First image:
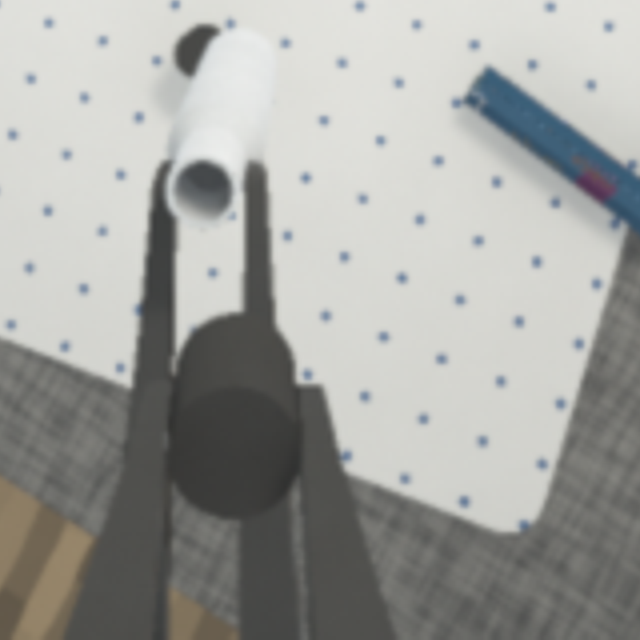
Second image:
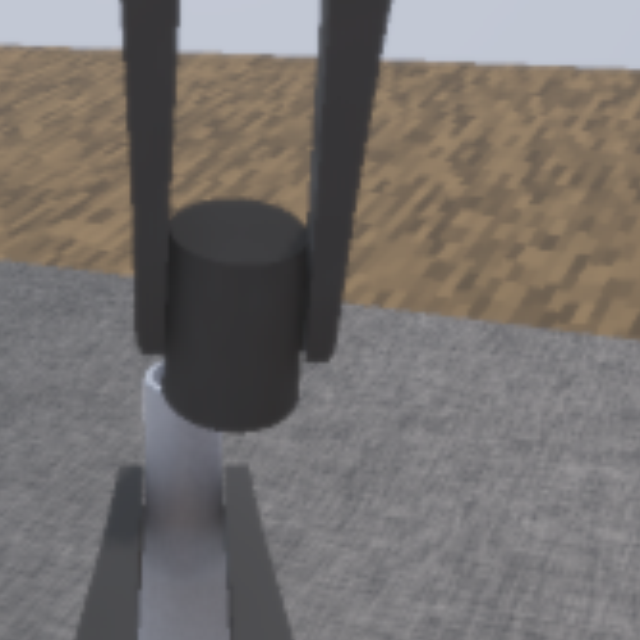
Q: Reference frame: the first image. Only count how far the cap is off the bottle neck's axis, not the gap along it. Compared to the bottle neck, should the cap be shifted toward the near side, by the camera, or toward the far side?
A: Toward the near side, 19.1 mm.
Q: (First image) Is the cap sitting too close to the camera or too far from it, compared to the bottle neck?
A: Too far
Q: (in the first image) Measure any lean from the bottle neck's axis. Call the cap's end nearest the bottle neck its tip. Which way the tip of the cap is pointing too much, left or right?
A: It points too much to the left.
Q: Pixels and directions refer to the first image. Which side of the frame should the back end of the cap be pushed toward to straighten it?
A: Left
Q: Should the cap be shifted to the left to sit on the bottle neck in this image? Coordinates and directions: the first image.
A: Yes
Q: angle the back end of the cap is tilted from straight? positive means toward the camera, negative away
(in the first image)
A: -5°
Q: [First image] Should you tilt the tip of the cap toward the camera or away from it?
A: away
